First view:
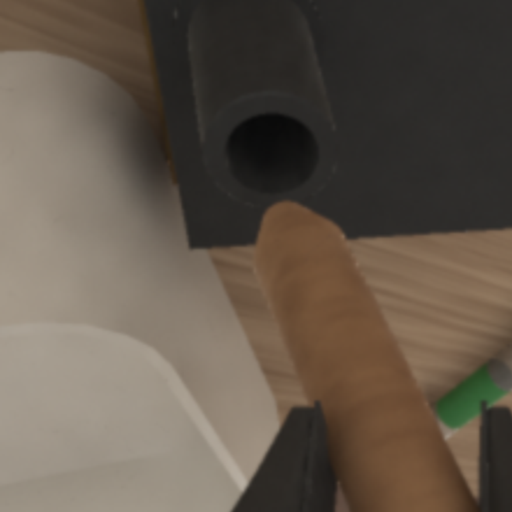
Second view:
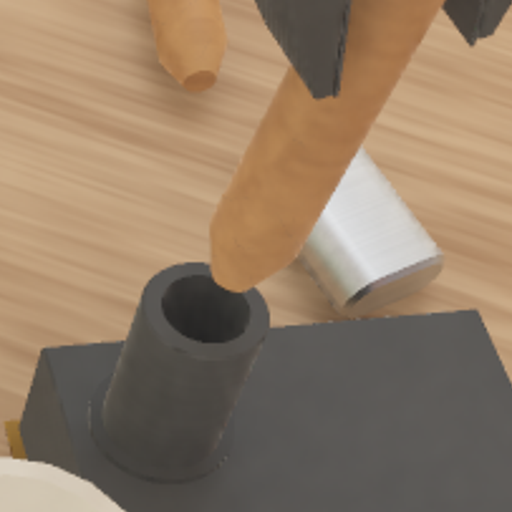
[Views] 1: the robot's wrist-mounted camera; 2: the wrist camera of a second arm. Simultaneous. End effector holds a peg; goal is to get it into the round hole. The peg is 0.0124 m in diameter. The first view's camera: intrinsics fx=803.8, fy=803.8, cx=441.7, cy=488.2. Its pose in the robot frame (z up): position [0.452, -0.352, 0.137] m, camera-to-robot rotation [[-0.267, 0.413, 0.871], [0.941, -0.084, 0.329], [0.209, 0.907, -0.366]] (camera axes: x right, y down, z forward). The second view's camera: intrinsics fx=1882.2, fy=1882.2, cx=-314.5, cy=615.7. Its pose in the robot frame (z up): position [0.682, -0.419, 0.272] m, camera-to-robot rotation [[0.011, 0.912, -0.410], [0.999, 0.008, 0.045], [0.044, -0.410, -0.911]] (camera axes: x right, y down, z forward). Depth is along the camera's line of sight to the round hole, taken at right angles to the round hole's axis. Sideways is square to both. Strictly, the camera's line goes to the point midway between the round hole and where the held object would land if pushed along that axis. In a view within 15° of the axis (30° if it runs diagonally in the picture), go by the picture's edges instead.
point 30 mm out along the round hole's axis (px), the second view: [267, 153]
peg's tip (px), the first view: [284, 220]
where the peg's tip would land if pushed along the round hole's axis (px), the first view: [275, 172]
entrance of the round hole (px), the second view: [206, 308]
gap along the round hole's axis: 10 mm

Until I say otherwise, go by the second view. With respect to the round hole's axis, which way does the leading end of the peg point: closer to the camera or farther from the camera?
closer

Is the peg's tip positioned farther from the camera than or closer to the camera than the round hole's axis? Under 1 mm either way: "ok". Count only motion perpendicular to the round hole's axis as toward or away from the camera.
closer

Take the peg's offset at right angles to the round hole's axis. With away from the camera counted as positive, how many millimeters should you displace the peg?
2 mm
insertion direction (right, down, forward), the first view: [-0.23, -0.85, 0.48]
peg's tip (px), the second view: [231, 276]
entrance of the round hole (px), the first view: [272, 155]
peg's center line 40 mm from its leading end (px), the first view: [387, 450]
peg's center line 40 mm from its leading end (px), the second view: [364, 33]
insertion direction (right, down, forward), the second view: [-0.03, 0.52, 0.85]
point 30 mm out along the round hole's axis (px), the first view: [304, 320]
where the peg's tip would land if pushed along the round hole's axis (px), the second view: [212, 323]

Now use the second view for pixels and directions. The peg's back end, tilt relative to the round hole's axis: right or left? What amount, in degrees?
right, 5 deg
